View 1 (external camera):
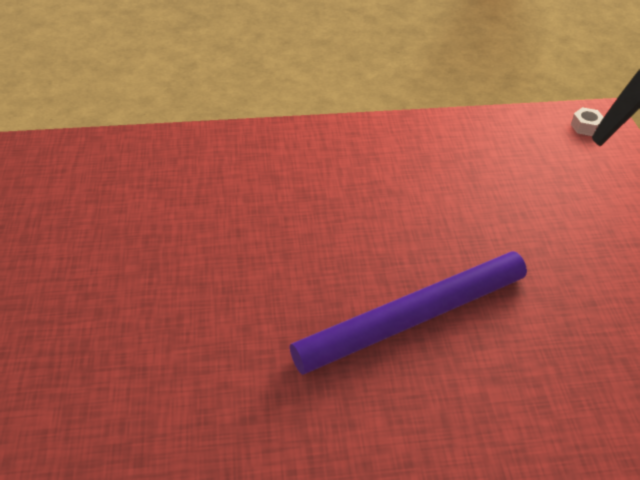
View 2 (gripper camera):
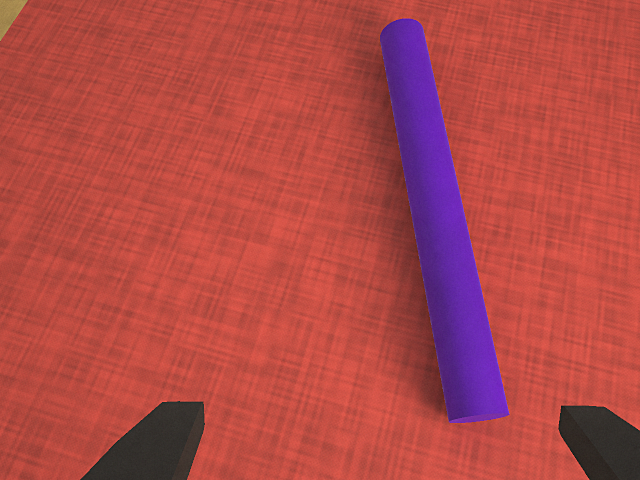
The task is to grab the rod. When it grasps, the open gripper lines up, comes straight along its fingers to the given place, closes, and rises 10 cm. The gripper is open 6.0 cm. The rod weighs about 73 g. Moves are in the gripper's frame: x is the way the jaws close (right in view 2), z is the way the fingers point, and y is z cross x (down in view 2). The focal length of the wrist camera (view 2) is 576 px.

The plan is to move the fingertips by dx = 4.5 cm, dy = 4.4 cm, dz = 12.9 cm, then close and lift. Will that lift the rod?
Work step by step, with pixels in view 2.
Open fingertips: [385, 333] and [534, 335]
Their height above the table: 1.5 cm
Way in: clear.
The fingers overlap it by 1.3 cm from their tips.
Width at the pads: 2.2 cm
Once gripped, the pads press on it about 10° from head-on.
Weight: about 73 g
Center of mass: [434, 197]
The pads can hold that.
Answer: Yes.

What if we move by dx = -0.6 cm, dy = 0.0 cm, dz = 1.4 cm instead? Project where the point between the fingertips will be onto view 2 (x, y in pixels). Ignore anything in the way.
[344, 374]

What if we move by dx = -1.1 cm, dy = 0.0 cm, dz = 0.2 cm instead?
[314, 408]
